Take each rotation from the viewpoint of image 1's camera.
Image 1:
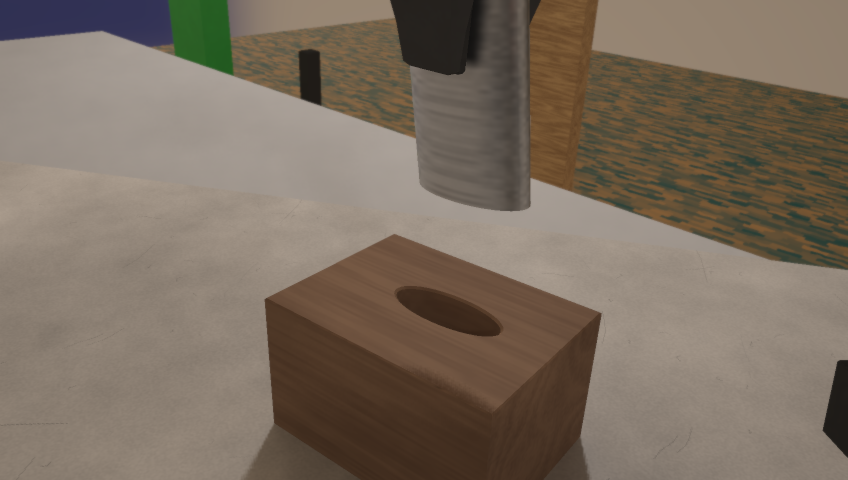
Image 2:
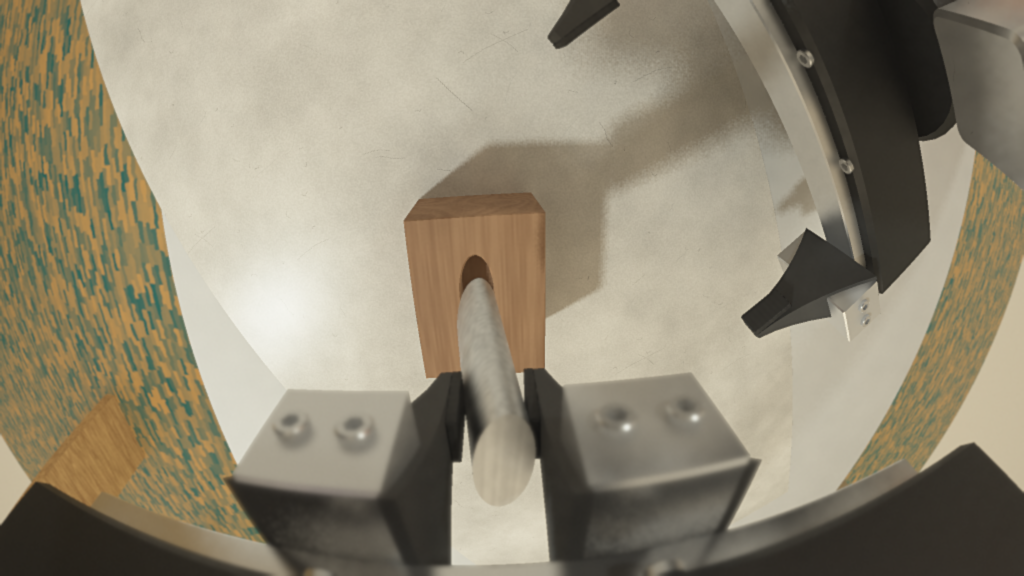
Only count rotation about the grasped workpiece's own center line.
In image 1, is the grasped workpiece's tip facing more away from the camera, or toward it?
away
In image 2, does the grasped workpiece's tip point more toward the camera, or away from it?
away
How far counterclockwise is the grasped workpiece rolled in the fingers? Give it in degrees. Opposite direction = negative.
-6
